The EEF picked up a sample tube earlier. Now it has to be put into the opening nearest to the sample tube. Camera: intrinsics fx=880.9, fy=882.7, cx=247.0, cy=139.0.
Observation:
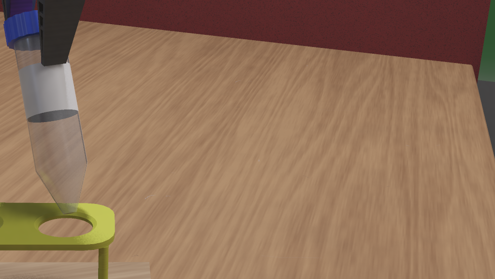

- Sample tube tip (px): (69, 213)
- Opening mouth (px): (65, 223)
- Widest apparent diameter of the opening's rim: 55 px
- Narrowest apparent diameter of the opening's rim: 23 px
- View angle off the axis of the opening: 65 degrees
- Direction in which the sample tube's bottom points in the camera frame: [0.20, 0.97, -0.13]
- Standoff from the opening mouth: 3 mm
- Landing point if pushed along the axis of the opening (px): (69, 219)
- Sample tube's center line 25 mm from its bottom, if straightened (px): (70, 168)
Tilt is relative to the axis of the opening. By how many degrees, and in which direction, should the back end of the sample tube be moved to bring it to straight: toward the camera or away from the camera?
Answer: 29°, toward the camera
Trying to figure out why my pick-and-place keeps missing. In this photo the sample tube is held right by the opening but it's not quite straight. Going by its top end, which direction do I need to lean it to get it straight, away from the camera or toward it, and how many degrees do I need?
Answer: Toward the camera, 29°
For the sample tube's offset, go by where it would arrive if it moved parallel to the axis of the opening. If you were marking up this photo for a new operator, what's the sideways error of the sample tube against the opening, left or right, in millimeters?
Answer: Right, 2 mm
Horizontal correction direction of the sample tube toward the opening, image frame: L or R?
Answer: L
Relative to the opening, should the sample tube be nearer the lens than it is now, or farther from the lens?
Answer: Nearer
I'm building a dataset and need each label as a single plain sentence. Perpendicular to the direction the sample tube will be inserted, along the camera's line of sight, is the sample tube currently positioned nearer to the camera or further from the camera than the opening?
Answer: It is positioned further from the camera.
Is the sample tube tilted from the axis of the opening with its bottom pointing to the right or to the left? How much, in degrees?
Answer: 10 degrees right
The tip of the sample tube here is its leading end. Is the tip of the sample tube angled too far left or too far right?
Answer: Too far right
